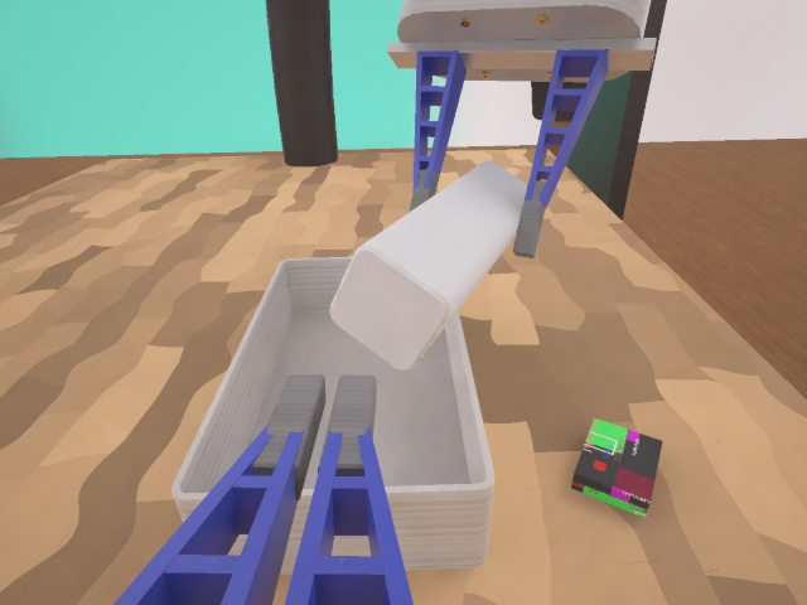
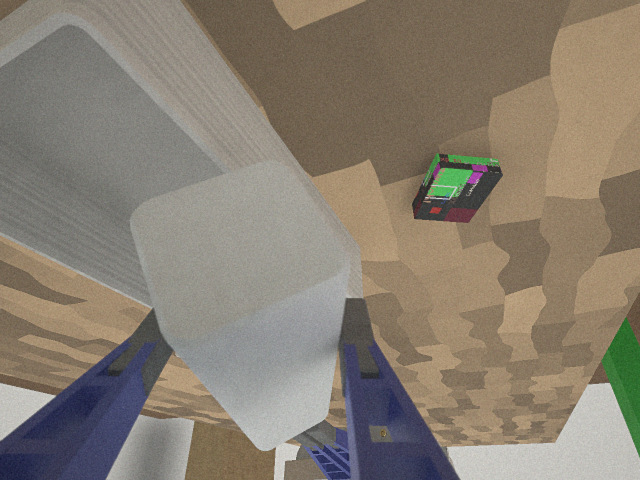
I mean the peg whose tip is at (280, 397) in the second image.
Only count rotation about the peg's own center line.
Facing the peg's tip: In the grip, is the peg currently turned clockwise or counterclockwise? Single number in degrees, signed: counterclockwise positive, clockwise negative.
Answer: -28
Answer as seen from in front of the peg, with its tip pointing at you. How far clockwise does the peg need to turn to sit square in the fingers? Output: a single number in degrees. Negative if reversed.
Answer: -28
